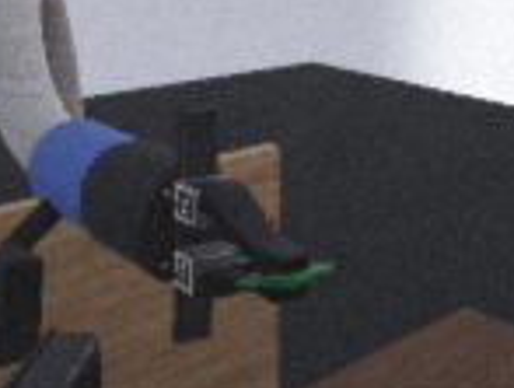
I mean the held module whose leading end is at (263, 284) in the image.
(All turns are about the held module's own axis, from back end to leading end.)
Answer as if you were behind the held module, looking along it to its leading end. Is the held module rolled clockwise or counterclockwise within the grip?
Clockwise

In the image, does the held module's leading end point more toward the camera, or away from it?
Toward

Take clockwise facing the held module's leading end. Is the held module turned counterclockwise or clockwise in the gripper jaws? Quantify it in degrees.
Counterclockwise, 13°
